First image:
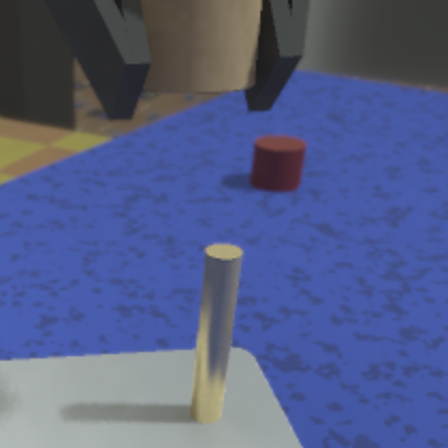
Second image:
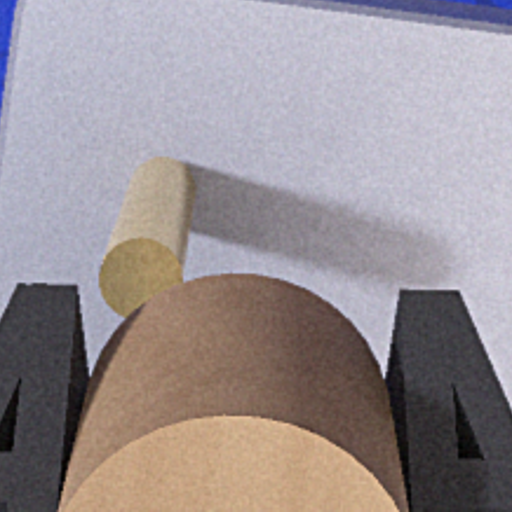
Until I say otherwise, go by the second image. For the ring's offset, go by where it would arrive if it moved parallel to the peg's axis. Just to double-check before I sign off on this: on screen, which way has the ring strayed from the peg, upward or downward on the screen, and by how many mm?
Downward, 2.2 mm

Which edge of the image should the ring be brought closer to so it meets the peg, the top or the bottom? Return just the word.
top

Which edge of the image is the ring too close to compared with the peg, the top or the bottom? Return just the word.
bottom

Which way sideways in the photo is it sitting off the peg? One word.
right

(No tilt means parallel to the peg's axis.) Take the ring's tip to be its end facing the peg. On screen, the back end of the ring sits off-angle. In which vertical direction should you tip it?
Up
